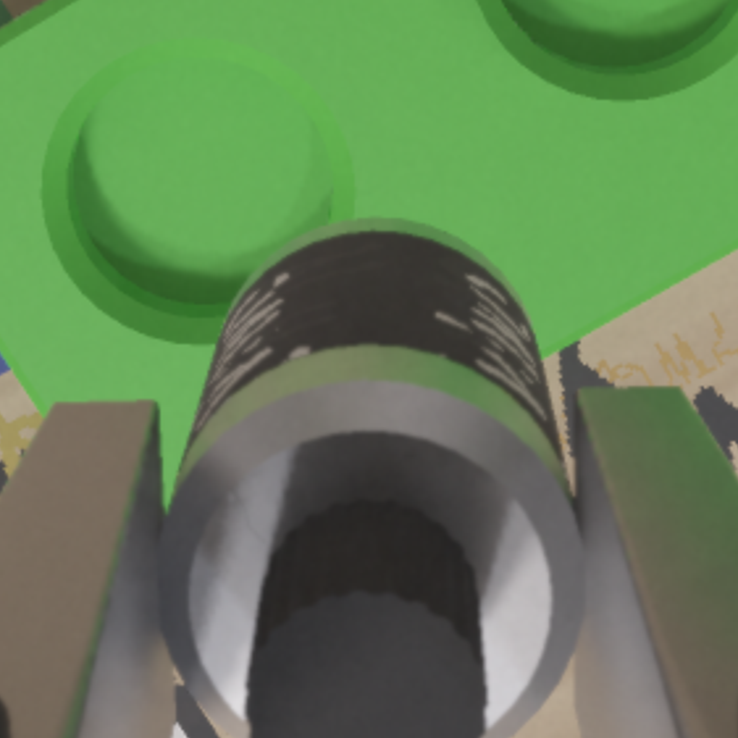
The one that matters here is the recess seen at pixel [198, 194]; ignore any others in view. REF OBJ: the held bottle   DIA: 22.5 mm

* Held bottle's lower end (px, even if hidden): (378, 367)
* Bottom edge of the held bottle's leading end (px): (378, 492)
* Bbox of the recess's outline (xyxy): [64, 61, 331, 322]
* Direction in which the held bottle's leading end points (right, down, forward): [0.01, -0.23, 0.97]
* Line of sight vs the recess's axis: 13°

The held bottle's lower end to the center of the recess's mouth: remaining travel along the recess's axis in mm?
Hard to tell when looking along the axis: roughly 37 to 57 mm. A side view would settle it.
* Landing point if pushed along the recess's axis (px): (371, 230)
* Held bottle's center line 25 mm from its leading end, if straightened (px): (384, 489)

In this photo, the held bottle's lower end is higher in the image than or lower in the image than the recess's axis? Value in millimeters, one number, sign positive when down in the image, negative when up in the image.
3.4

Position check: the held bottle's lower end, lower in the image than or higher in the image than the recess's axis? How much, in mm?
3.4 mm lower

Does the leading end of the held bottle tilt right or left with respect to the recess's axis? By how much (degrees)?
1° right

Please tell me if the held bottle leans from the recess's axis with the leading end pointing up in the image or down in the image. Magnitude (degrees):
0°
